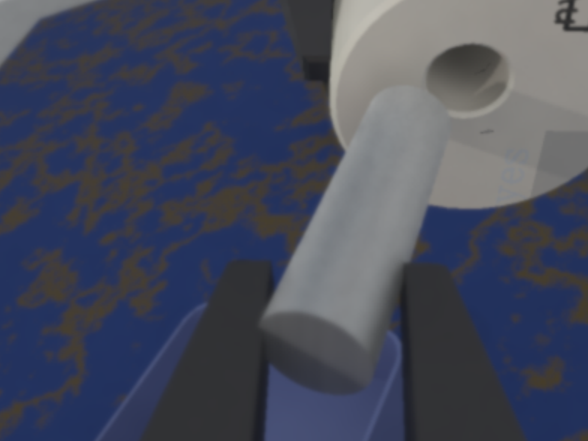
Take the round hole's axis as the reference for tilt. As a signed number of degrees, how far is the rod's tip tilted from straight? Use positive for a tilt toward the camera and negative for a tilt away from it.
-6°

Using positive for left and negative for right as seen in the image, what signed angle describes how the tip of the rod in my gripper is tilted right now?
-17°

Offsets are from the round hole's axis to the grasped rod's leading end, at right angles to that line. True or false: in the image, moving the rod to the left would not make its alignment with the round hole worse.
False
